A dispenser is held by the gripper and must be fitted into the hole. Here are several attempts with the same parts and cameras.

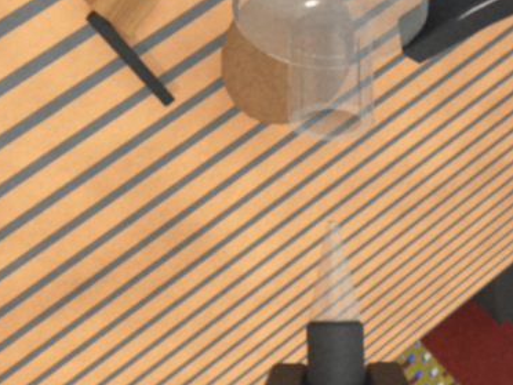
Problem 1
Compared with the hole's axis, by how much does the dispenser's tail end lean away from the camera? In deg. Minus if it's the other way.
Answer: 9
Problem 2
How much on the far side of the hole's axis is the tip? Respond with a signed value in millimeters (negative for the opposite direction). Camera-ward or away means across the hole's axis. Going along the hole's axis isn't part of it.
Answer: 2.2
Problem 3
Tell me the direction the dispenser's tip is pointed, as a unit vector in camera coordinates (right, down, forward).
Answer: [-0.03, -0.99, 0.11]
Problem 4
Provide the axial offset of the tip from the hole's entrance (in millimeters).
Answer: 22.2 mm

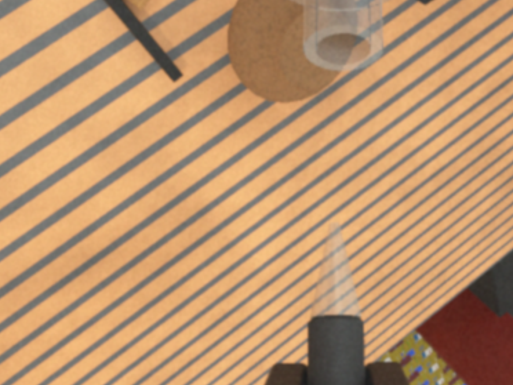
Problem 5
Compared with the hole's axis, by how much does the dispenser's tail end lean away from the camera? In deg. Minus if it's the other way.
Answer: 0
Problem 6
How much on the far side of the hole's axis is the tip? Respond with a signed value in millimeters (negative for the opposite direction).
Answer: 3.4
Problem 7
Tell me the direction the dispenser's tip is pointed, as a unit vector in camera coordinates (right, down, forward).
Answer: [-0.01, -0.96, 0.26]
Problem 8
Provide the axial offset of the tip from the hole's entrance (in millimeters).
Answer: 42.4 mm

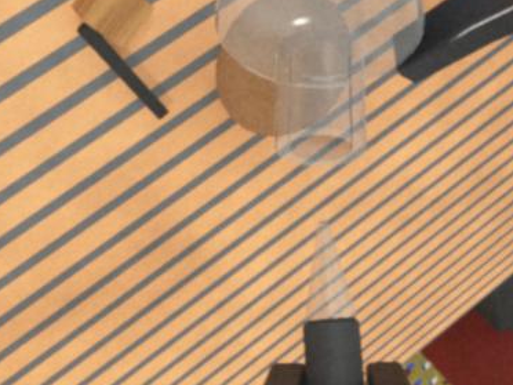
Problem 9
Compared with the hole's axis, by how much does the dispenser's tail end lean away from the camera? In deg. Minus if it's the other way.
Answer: 5
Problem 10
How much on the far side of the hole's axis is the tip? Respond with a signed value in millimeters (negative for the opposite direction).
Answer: 10.9
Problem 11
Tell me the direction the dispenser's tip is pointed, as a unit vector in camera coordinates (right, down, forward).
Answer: [-0.08, -0.98, 0.18]
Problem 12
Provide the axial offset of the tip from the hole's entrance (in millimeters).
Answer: 12.7 mm

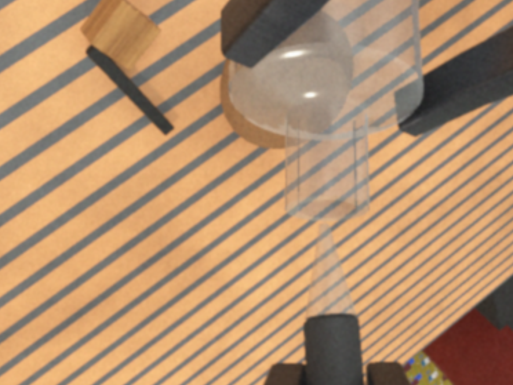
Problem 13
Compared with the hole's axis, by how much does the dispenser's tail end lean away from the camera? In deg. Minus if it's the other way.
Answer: -2
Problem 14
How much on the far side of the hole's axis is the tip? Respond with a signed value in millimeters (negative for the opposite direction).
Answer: 2.4
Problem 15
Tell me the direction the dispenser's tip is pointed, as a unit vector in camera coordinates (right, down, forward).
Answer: [-0.07, -0.95, 0.29]
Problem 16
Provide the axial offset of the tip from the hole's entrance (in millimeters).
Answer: 2.8 mm

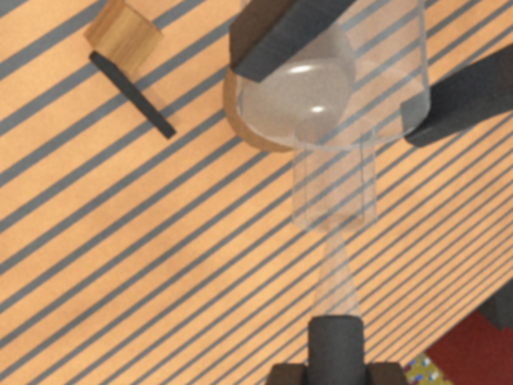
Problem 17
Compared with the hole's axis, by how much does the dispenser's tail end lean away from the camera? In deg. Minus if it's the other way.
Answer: 0
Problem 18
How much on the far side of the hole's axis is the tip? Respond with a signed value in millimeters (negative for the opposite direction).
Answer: 0.0
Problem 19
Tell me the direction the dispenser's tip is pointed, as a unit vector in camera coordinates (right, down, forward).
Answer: [-0.01, -0.96, 0.26]
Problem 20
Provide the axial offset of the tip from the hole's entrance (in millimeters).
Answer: 0.1 mm

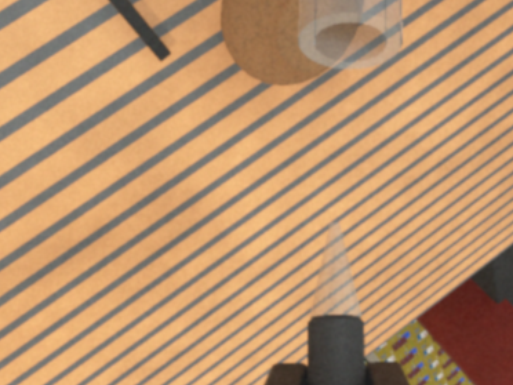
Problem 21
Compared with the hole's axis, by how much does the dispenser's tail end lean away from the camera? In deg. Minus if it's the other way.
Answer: -2
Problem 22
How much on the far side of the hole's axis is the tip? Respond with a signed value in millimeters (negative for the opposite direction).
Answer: 31.2
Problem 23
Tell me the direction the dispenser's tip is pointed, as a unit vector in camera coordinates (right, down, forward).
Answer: [-0.01, -0.96, 0.26]
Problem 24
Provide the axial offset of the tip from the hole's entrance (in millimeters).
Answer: 26.4 mm

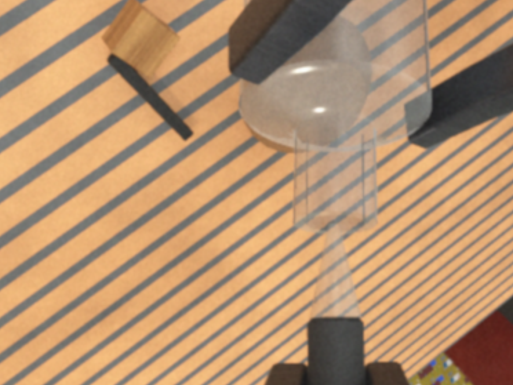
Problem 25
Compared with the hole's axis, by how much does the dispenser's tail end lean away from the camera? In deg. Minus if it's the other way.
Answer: 3
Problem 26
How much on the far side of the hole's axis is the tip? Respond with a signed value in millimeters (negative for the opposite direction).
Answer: -1.8
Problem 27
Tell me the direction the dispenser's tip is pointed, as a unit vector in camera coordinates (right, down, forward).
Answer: [-0.02, -0.98, 0.22]
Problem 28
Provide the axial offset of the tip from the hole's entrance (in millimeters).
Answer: 0.2 mm

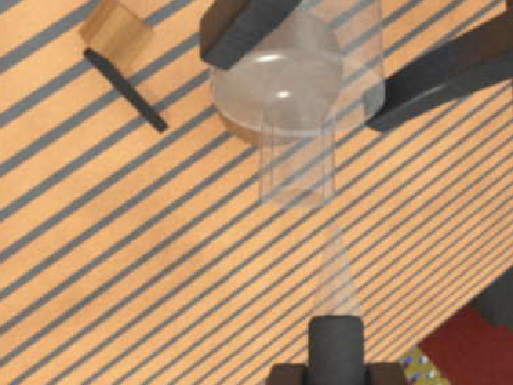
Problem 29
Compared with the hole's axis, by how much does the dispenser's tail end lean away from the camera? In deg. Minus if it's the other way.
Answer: 0
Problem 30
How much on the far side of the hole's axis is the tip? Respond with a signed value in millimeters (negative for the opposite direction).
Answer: -12.0
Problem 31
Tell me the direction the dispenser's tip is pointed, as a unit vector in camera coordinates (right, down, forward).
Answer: [-0.01, -0.96, 0.26]
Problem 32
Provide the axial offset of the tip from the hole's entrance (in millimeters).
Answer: 10.0 mm
